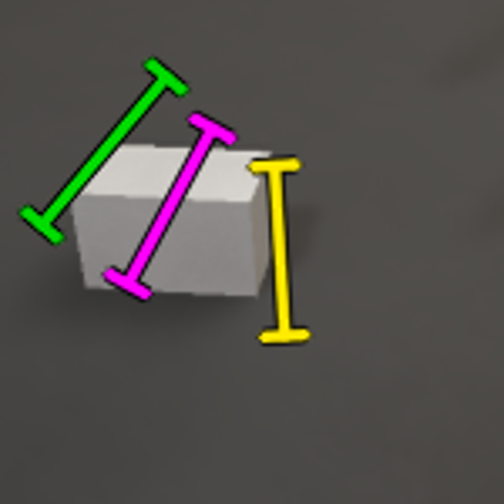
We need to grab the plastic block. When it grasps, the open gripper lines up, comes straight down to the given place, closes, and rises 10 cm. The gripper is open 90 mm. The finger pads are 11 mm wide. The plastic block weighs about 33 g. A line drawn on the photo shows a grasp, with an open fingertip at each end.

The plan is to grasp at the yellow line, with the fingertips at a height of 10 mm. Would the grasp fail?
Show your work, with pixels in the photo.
Open fingertips: (274, 165) and (284, 335)
Way in: clear.
The fingers overlap it by 18 mm from their tips.
They meet a corner or a slope.
That's too steep for friction to hold.
Answer: Yes
